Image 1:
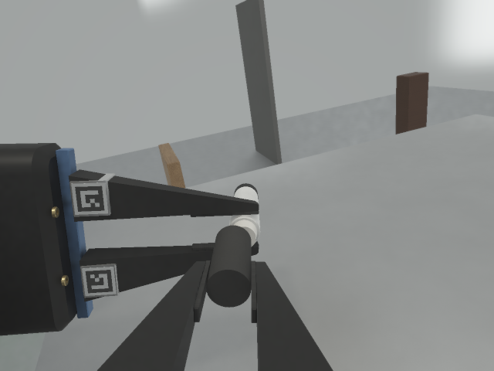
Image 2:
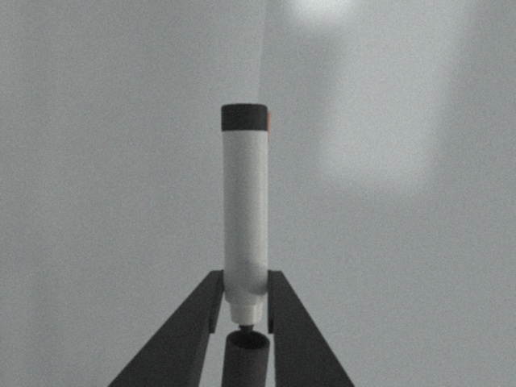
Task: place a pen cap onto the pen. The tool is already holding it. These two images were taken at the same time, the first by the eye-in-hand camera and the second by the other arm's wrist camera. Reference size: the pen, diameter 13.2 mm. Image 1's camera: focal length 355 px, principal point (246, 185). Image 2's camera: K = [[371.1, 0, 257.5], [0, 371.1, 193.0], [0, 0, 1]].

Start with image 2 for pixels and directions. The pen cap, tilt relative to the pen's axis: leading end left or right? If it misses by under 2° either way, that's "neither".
Right

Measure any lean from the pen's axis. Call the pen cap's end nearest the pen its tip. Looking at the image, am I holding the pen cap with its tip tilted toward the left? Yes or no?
No

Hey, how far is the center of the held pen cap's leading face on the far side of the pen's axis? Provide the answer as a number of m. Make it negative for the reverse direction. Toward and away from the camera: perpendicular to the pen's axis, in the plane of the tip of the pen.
-0.0049

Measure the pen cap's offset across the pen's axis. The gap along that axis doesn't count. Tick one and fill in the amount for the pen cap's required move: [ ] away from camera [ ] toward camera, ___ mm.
Away from camera, 4.9 mm
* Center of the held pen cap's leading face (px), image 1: (233, 241)
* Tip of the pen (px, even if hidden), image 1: (243, 242)
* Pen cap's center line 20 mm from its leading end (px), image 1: (231, 264)
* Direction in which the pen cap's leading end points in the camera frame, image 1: [0.01, -0.34, 0.94]
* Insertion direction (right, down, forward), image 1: [0.01, -0.24, 0.97]
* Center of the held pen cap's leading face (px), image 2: (248, 339)
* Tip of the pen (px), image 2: (245, 331)
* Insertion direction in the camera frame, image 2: [0.00, -0.99, -0.12]
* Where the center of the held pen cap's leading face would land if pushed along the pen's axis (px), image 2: (248, 337)
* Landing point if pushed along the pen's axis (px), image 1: (233, 240)
